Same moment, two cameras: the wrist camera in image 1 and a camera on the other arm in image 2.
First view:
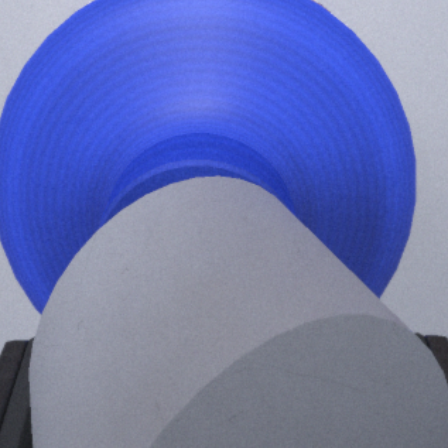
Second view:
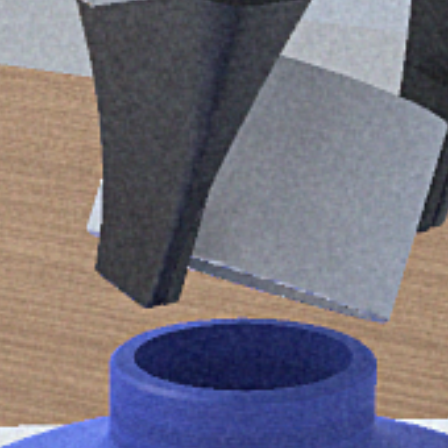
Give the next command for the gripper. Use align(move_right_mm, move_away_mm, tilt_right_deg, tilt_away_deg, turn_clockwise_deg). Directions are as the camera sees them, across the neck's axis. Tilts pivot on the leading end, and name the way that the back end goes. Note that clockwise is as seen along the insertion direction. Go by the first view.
align(1.2, 0.0, -25, 2, 0)
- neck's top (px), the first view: [198, 267]
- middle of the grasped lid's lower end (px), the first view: [185, 322]
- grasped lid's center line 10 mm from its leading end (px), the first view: [220, 395]
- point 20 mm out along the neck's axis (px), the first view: [190, 410]
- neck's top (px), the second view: [243, 355]
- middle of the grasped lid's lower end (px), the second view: [237, 277]
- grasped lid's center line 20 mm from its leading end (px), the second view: [289, 111]
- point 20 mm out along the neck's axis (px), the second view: [246, 186]
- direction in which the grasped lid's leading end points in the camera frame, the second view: [-0.29, 0.95, -0.16]
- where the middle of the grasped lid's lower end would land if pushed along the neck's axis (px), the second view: [236, 357]
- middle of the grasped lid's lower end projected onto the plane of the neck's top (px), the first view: [190, 266]
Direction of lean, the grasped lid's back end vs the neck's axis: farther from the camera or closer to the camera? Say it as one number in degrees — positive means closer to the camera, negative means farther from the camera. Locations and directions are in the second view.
-18.4
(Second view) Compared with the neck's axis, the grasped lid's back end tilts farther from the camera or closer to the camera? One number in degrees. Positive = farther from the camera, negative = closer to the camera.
+18.4
